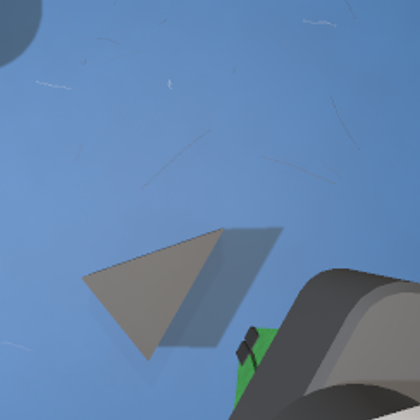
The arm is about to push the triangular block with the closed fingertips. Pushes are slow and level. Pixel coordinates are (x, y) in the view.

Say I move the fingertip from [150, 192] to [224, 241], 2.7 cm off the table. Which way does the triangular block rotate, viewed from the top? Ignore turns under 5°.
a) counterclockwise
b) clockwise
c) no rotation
b

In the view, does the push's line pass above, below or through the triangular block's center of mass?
Above it

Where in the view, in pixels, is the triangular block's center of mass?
[153, 285]
